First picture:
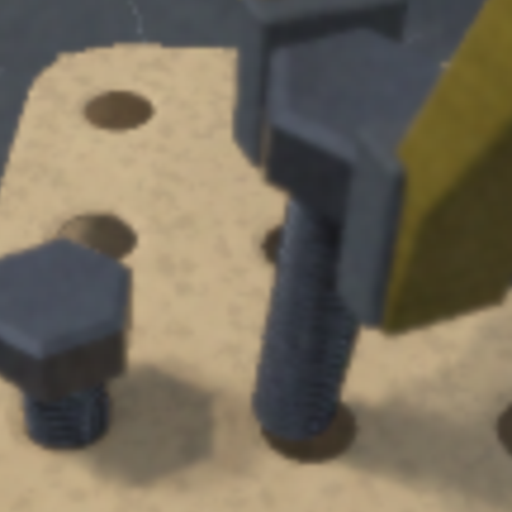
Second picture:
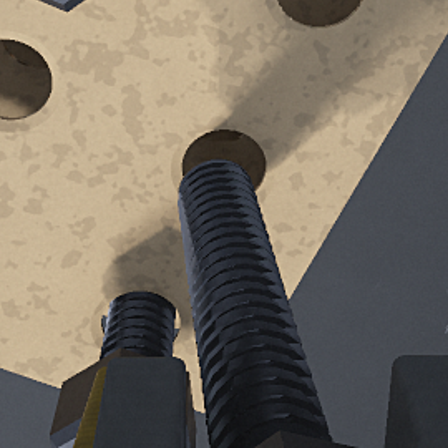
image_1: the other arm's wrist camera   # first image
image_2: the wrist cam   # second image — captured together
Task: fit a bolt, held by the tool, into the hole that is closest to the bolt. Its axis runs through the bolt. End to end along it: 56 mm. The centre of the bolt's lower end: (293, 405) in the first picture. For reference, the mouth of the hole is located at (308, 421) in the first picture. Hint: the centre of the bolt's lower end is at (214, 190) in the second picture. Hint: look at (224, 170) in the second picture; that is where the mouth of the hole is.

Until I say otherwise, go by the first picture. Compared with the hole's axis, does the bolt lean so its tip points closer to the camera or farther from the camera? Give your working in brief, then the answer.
If it were straight, the bolt would be seen about 41° from end-on
It's seen about 34° from end-on
Its tail end leans 41 - 34 = 7° closer to the camera, so its tip points farther from the camera
Answer: farther
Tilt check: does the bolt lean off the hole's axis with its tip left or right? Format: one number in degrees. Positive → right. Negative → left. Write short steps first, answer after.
Tip at (293, 405)
50 mm back along its center line: (359, 130)
If it were straight, that would be at (330, 92)
The difference has a component of 33.0 px right
At about 9.74 px/mm, that's 33.0 / 9.74 = 3.4 mm
Its tail end leans asin(3.4 / 50) = 4° that way, so its tip points left
Answer: -4
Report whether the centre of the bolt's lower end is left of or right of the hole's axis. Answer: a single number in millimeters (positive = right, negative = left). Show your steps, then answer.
Tip at (293, 405), hole at (308, 421)
Gap along the axis ≈ 2.5 mm
Pushed straight in, it lands at (292, 417)
Its miss has a component of 17.1 px left
Scale that way ≈ 7.26 px/mm
Offset = 17.1 / 7.26 = 2.4 mm
Answer: -2.4
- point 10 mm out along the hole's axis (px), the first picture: (315, 372)
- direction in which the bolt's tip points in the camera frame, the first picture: [-0.10, 0.59, 0.80]
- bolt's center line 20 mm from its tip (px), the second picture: (236, 288)
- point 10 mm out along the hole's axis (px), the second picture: (225, 211)
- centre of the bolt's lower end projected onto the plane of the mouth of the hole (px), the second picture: (214, 180)
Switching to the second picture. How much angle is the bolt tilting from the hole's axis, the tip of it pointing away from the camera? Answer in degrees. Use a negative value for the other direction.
0
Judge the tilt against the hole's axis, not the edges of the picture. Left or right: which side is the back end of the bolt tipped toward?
Right
